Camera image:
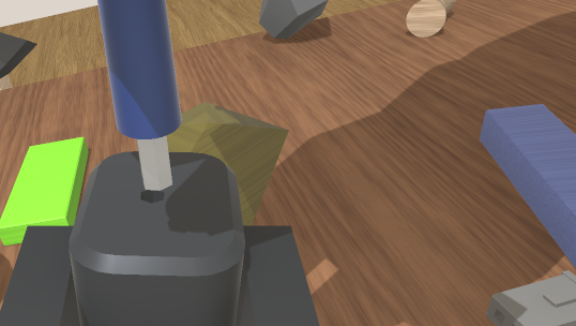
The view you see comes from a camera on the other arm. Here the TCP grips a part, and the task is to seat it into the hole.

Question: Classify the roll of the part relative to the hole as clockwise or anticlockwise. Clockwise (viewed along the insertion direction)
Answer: anticlockwise
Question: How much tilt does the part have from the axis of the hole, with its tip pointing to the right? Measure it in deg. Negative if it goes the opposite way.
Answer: 7
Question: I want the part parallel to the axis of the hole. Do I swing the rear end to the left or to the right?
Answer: right
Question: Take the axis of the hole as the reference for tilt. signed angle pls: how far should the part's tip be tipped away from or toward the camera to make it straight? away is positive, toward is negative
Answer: +5°
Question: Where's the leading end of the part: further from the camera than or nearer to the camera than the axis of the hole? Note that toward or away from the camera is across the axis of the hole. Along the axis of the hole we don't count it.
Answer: nearer
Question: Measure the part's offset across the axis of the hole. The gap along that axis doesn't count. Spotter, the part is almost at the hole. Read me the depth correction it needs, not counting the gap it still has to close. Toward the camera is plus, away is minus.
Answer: -13.2 mm
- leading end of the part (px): [157, 184]
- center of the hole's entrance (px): [152, 195]
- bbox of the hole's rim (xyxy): [140, 189, 164, 202]
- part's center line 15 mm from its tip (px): [142, 77]
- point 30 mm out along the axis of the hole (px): [149, 12]
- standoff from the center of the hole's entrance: 10.2 mm
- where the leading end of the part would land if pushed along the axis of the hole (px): [158, 240]
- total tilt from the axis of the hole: 9 degrees
